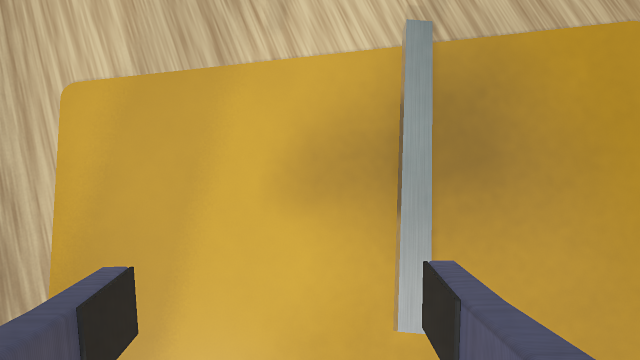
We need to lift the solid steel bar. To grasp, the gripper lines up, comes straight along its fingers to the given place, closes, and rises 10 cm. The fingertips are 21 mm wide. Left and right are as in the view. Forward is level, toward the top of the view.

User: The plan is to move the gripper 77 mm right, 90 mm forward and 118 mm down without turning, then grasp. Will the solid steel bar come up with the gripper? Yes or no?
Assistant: Yes

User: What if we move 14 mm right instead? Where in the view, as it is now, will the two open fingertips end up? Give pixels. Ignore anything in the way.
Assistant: [184, 300] and [468, 294]

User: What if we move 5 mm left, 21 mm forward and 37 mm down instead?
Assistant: [168, 248] and [382, 244]

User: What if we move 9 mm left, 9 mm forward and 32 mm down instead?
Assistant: [149, 278] and [375, 273]

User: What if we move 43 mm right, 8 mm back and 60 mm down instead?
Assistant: [289, 324] and [486, 319]
